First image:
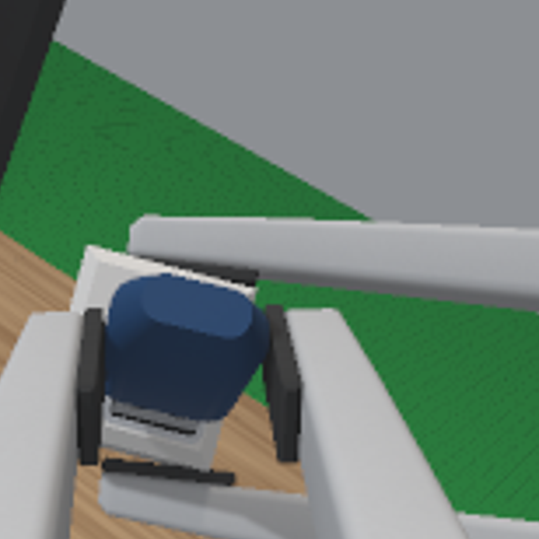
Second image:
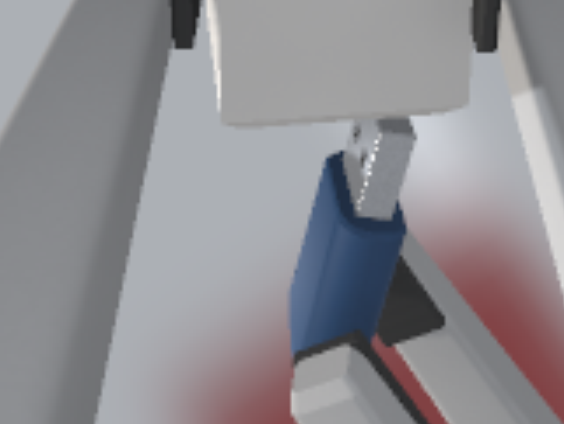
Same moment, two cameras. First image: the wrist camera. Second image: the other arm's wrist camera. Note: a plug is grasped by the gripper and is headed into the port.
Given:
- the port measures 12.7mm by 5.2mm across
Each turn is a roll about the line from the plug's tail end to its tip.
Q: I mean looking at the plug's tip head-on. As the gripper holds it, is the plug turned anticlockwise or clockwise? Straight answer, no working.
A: Anticlockwise
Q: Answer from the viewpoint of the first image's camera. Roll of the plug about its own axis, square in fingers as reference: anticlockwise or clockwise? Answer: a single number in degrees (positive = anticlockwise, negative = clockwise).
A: -13
